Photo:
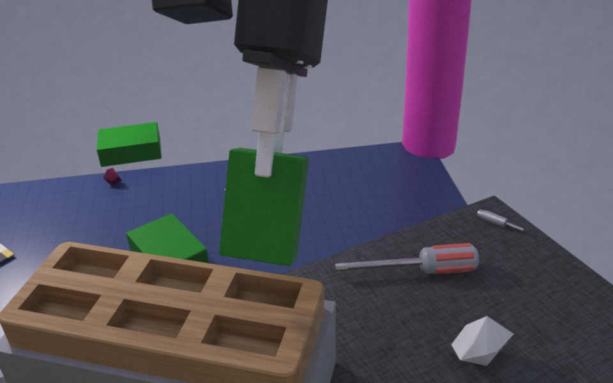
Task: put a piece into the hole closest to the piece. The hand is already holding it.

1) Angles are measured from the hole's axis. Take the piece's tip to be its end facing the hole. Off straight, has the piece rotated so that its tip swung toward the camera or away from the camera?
Toward the camera
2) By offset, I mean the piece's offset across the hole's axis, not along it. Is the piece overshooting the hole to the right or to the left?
left
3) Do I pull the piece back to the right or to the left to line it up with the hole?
right
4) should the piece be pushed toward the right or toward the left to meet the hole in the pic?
toward the right
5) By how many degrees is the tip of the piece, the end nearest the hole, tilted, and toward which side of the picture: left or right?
11° to the left
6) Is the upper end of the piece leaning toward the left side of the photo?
No
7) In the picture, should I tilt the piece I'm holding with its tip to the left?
No
